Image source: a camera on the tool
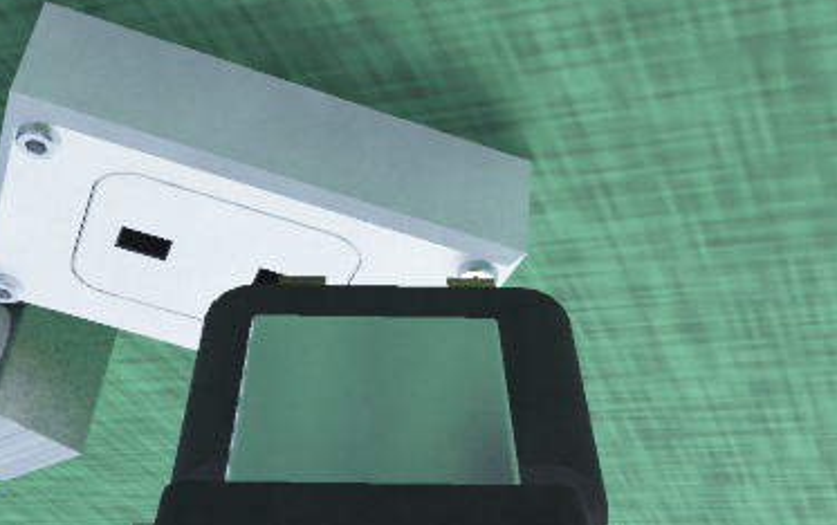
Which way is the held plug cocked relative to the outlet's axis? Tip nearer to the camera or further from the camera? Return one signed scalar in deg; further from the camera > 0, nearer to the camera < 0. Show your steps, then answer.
If it were straight, the held plug would be seen about 55° from end-on
It's seen about 34° from end-on
Its tail end leans 55 - 34 = 21° nearer to the camera, so its tip points further from the camera
Answer: 21
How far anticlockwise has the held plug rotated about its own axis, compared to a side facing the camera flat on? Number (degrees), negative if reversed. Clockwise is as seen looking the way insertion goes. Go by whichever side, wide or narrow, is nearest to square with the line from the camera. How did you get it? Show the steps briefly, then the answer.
Across its tip, its midline runs from (279, 285) to (493, 288)
Square to the camera, that would run from (279, 287) to (493, 287)
So it's rolled about 1° clockwise
Answer: -1
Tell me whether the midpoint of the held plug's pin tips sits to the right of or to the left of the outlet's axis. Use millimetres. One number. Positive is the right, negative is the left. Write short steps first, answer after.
Tip at (386, 287), outlet at (212, 264)
Gap along the axis ≈ 17.0 mm
Pushed straight in, it lands at (399, 188)
Its miss has a component of 169.3 px to the right
Scale that way ≈ 6.78 px/mm
Offset = 169.3 / 6.78 = 25.0 mm
Answer: 25.0
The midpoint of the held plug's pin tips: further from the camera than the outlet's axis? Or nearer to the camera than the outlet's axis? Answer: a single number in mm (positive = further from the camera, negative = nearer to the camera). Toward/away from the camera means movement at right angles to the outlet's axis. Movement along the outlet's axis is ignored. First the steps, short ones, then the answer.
Tip at (386, 287), outlet at (212, 264)
Gap along the axis ≈ 17.0 mm
Pushed straight in, it lands at (399, 188)
Its miss has a component of 109.1 px nearer to the camera
Scale that way ≈ 4.07 px/mm
Offset = 109.1 / 4.07 = 26.8 mm
Answer: -26.8
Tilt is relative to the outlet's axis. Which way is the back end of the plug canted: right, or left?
It's canted right.
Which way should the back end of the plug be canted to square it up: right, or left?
It should be canted left.
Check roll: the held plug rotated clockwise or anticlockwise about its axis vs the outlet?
Anticlockwise
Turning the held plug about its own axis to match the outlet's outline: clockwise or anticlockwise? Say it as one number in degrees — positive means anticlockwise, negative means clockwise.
-20
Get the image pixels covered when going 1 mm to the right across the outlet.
6.5
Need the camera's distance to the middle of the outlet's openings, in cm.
20.5 cm
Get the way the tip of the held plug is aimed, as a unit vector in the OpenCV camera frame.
[0.01, -0.51, 0.86]
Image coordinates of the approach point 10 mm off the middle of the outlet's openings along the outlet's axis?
(199, 317)
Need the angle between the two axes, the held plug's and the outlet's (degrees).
22°
